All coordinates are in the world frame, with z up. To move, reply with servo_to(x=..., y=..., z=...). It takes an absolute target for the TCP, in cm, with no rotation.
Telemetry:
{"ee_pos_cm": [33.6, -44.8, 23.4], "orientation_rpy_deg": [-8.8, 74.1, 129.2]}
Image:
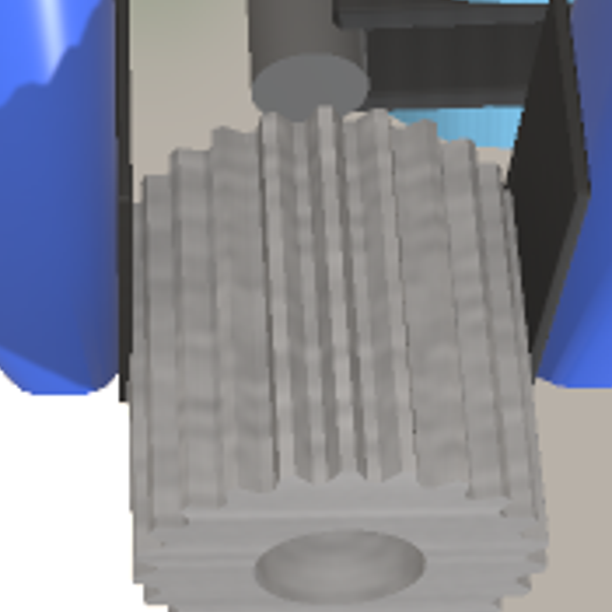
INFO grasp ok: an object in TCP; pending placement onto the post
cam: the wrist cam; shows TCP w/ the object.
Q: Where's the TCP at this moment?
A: [33.6, -44.8, 23.4]
